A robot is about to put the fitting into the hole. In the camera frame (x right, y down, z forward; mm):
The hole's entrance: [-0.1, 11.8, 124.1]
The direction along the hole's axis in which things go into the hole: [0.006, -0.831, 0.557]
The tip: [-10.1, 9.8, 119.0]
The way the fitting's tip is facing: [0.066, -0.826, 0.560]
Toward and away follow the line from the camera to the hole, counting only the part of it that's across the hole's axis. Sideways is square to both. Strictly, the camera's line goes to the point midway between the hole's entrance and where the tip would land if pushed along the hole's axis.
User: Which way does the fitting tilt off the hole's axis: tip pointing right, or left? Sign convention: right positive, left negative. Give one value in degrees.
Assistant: +3.4
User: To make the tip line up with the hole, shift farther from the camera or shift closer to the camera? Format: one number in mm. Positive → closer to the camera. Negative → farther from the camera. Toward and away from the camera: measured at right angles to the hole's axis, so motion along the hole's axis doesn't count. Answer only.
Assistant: -4.8
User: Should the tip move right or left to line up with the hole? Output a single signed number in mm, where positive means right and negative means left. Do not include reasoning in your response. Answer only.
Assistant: +10.2
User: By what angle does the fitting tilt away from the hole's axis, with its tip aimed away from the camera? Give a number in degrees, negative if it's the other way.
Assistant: +0.1
